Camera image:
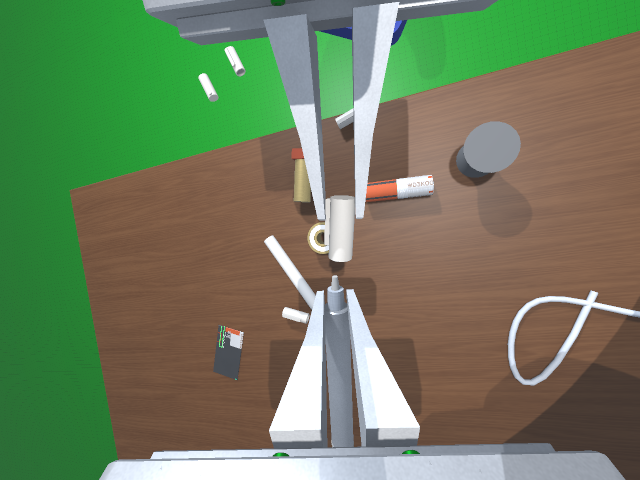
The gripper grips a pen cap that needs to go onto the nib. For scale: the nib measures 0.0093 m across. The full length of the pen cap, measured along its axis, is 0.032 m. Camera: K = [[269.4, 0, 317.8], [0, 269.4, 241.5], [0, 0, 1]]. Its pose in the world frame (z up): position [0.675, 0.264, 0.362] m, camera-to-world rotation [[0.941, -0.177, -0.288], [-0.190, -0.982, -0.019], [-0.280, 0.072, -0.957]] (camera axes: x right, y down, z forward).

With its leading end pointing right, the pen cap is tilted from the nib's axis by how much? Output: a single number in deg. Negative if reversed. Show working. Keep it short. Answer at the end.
Leading end at (340, 257)
30 mm back along its center line: (342, 201)
If it were straight, that would be at (338, 201)
The difference has a component of 4.7 px right
At about 2.02 px/mm, that's 4.7 / 2.02 = 2.3 mm
Its back end leans asin(2.3 / 30) = 4° that way, so its leading end points left
Answer: -4
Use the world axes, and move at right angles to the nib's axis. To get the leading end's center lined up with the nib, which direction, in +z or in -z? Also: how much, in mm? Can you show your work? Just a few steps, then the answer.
Move right ≈ -3.3 mm, along [0.97, -0.15, -0.22]
Move away from the camera ≈ -5.5 mm, along [-0.17, 0.27, -0.95]
z: -3.3 × -0.22 + -5.5 × -0.95 = 6.0 mm
Answer: +z, 6.0 mm
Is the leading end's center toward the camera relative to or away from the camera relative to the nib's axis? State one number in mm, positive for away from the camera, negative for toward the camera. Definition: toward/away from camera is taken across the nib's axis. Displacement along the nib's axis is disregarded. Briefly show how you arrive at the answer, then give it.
Leading end at (340, 257), nib at (334, 276)
Gap along the axis ≈ 8.3 mm
Pushed straight on, it lands at (340, 272)
Its miss has a component of 4.3 px away from the camera
Scale that way ≈ 0.78 px/mm
Offset = 4.3 / 0.78 = 5.5 mm
Answer: 5.5
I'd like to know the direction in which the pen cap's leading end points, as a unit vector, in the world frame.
[-0.28, -0.93, -0.25]
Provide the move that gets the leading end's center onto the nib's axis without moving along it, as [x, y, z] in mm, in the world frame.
[-2.2, -1.0, 5.9]
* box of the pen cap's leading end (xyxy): [328, 253, 352, 262]
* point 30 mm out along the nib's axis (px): (332, 220)
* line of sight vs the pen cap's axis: 67°
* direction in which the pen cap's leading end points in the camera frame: [-0.02, 0.94, 0.33]
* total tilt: 5°
